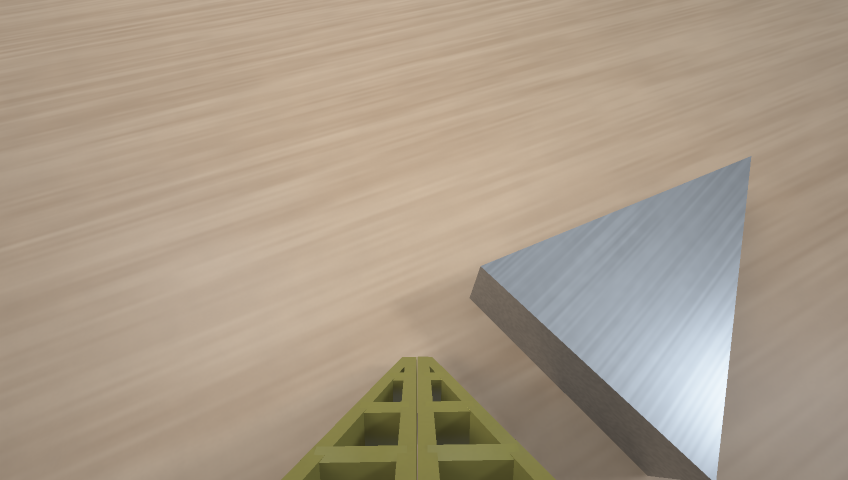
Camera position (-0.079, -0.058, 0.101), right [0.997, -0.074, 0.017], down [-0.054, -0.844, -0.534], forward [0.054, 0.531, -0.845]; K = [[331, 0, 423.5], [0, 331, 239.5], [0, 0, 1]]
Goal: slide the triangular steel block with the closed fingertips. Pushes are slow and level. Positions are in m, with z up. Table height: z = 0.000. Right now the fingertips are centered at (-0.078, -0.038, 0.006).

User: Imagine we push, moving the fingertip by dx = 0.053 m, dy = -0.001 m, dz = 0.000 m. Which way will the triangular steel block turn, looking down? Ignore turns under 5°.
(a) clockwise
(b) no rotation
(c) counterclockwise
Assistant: c

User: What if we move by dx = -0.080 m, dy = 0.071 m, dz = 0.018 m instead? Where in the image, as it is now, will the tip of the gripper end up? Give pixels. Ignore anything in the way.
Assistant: (157, 144)
